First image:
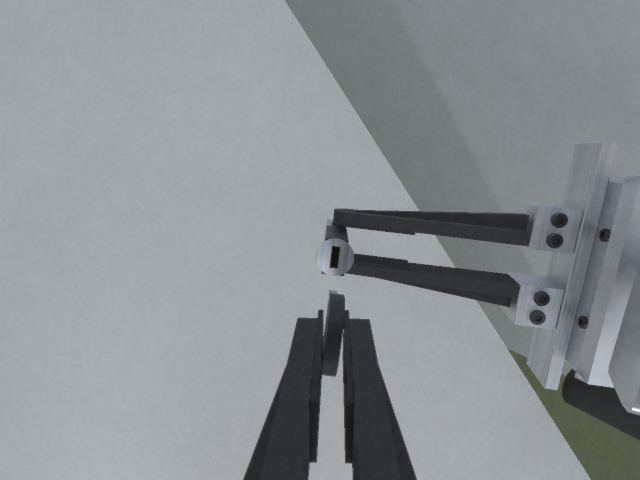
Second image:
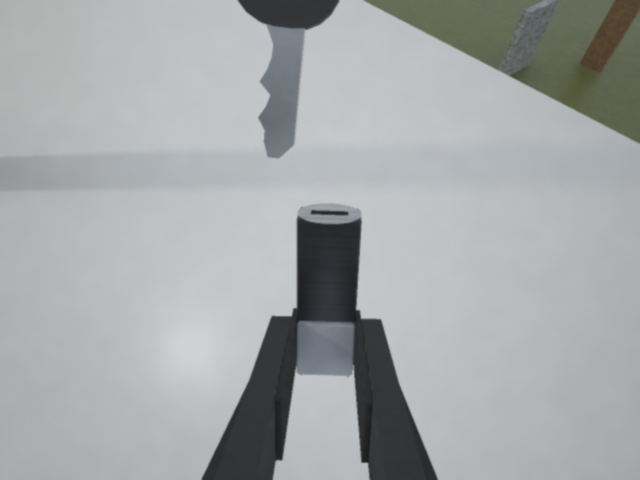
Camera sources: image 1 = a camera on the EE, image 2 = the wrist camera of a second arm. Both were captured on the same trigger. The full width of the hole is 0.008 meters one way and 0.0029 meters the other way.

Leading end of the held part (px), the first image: (331, 299)
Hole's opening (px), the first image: (334, 257)
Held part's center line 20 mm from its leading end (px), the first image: (332, 317)
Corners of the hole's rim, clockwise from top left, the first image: (332, 245), (340, 246), (337, 268), (329, 267)
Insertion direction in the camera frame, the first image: [0.00, -0.22, 0.98]
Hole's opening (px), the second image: (329, 213)
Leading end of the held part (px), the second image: (274, 156)
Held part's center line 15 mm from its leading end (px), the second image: (280, 77)
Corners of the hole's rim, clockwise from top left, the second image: (311, 210), (348, 211), (348, 215), (310, 214)
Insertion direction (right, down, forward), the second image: [-0.03, 0.92, 0.38]
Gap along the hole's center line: 11.7 mm
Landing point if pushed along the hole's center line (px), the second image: (275, 211)
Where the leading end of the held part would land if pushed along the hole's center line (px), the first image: (331, 288)
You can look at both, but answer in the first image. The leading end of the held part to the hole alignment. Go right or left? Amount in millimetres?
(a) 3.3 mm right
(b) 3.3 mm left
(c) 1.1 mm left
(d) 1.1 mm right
d
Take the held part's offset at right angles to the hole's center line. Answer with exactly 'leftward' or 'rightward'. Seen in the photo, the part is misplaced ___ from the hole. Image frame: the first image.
leftward
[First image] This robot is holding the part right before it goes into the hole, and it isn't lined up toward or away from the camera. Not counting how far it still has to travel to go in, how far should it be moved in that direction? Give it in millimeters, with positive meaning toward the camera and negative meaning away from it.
+11.5 mm
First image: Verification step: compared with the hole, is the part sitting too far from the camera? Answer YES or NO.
YES
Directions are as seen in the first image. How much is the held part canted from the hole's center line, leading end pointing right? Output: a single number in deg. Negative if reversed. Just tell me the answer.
-1
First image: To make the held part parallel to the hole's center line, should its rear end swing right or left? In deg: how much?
1° left
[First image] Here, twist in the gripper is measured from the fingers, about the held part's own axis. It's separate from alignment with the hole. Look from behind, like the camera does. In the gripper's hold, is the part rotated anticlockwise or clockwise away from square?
It's rotated clockwise by 6 degrees.
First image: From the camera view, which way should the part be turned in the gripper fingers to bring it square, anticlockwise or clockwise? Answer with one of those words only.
anticlockwise
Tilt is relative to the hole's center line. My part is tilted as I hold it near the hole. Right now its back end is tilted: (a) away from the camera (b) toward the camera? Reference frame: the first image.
b
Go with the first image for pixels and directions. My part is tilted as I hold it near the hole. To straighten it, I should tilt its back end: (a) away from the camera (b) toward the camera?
a
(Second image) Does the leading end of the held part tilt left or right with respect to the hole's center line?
Left
